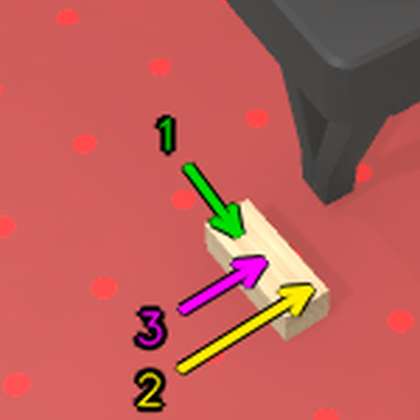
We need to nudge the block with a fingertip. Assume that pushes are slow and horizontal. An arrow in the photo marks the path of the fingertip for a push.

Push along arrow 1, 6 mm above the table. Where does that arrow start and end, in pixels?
From (188, 167) to (237, 232)

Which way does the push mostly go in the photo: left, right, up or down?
down

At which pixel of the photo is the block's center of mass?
(266, 269)

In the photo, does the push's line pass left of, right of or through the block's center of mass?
Through it

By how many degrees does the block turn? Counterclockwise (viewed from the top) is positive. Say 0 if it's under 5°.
0
